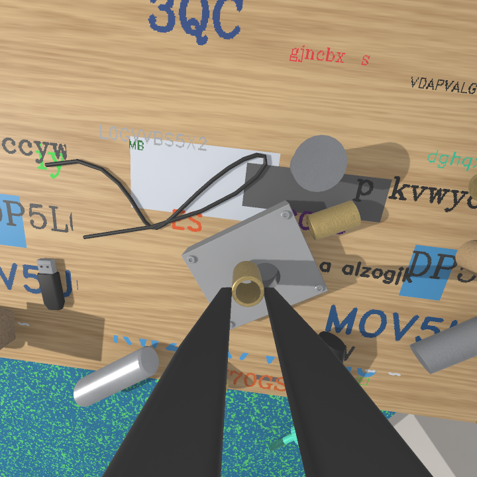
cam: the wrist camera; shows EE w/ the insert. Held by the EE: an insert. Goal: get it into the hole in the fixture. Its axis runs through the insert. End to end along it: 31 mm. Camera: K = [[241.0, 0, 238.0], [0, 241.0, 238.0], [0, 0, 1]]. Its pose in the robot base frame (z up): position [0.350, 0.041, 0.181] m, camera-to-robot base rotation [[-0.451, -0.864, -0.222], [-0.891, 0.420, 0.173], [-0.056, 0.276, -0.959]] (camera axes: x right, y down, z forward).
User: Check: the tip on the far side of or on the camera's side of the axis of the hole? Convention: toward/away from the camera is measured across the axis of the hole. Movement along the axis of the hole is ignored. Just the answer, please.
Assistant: Camera's side
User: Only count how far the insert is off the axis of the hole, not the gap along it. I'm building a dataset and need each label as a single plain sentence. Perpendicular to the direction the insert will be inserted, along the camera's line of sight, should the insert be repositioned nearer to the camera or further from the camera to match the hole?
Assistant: It should be repositioned further from the camera.
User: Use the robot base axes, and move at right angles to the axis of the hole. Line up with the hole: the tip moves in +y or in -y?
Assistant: -y
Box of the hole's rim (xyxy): [250, 262, 280, 290]
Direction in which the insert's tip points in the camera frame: [0.00, -0.19, 0.98]
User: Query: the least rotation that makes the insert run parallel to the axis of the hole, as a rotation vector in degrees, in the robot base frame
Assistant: [-5, -3, 0]
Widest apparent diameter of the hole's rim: 30 px
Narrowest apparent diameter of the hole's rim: 28 px
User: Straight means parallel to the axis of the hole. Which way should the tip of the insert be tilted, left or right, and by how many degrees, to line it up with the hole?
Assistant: Right, 3 degrees
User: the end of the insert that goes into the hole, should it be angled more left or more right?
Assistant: right
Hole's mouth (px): [265, 276]
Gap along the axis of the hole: 5.2 mm
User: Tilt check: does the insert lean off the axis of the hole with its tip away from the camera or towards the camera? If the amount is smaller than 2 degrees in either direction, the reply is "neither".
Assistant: Away
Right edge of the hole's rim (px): [280, 276]
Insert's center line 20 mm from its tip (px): [247, 284]
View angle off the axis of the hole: 25 degrees
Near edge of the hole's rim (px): [264, 262]
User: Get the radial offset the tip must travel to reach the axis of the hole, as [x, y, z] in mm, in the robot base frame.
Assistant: [-10.1, -10.1, 0.0]
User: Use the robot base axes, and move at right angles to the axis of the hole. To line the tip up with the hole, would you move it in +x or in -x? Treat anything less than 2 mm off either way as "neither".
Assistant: -x
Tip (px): [246, 273]
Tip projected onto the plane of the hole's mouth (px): [246, 270]
